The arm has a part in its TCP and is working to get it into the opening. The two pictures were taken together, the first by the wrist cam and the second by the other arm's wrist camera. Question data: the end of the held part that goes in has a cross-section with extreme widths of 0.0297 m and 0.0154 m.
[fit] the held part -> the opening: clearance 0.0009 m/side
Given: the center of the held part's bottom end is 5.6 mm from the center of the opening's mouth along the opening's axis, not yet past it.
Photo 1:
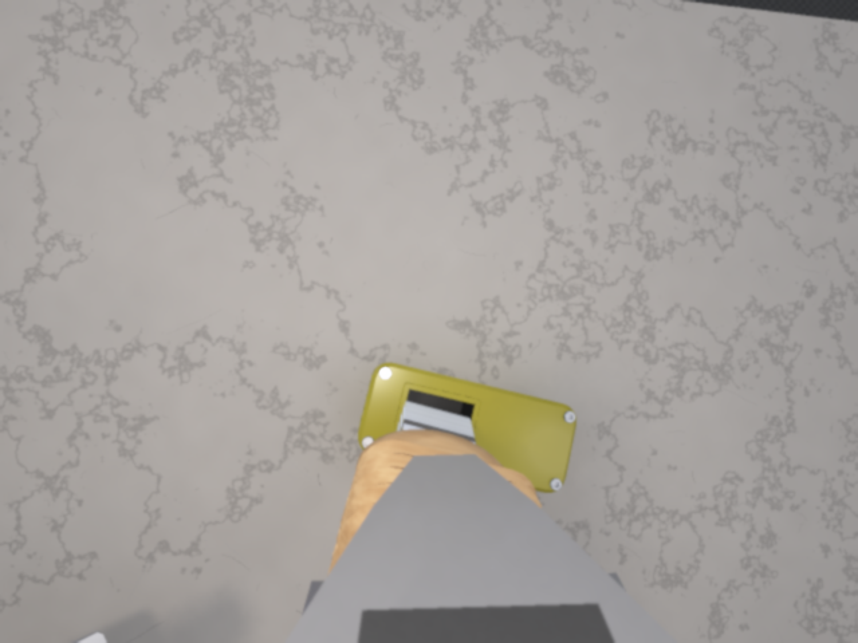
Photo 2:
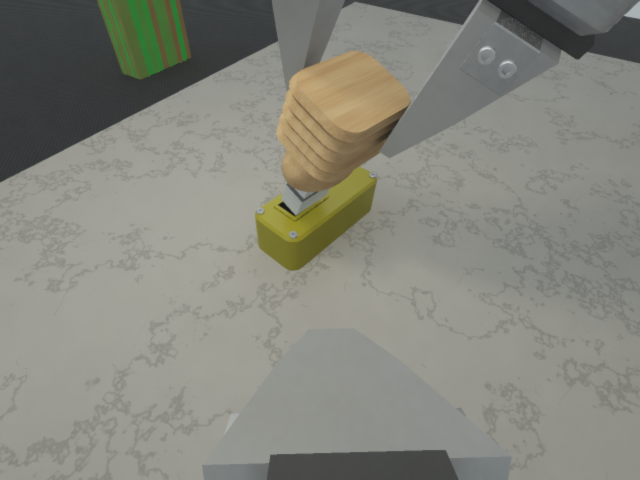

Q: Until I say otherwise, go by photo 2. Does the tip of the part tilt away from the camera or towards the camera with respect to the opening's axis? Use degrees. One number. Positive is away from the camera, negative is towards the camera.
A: 15
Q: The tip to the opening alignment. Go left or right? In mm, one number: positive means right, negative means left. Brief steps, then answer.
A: Tip at [303, 198], opening at [301, 200]
Gap along the axis ≈ 5.6 mm
Pushed straight in, it lands at [303, 204]
Its miss has a component of 2.0 px right
Scale that way ≈ 1.4 px/mm
Offset = 2.0 / 1.4 = 1.4 mm
So: -1.4
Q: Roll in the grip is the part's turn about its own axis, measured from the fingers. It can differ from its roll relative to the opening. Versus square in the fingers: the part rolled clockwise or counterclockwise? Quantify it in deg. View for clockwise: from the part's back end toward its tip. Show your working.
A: Across its tip, its midline runs from [296, 190] to [310, 205]
Square in the fingers, that would run from [294, 192] to [312, 203]
So it's rolled about 18° clockwise
So: 18° clockwise
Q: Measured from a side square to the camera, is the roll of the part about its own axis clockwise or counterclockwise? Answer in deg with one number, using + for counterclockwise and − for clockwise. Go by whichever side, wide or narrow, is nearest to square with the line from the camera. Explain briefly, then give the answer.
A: Across its tip, its midline runs from [296, 190] to [310, 205]
Square to the camera, that would run from [294, 193] to [313, 202]
So it's rolled about 26° clockwise
So: -26
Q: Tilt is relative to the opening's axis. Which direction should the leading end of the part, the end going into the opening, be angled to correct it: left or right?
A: right
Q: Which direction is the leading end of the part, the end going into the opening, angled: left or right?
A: left
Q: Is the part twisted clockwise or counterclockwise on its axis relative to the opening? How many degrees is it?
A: 2° clockwise
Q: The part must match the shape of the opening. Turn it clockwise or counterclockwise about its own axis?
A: Counterclockwise
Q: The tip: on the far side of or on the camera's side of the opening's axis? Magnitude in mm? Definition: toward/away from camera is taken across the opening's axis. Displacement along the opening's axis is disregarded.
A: 4.3 mm to the camera's side
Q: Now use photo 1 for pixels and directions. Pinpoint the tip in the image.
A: [432, 424]
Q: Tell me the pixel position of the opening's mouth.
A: [438, 415]
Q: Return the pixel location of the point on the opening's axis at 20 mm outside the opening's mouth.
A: [444, 420]
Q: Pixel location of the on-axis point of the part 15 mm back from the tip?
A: [433, 441]
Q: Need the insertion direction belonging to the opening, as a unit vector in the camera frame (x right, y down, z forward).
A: [-0.12, 0.08, 0.99]
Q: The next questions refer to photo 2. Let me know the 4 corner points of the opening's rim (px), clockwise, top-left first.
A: [277, 204], [307, 184], [324, 195], [294, 216]
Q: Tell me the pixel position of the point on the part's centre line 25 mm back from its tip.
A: [313, 177]
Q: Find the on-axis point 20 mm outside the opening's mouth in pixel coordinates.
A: [302, 177]
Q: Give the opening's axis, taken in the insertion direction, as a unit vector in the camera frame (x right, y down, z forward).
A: [-0.06, 0.67, 0.74]
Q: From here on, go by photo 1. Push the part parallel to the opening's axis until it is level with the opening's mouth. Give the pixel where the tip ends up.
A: [431, 422]
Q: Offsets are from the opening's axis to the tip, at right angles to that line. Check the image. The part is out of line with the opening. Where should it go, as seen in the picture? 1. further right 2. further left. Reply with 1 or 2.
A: 1
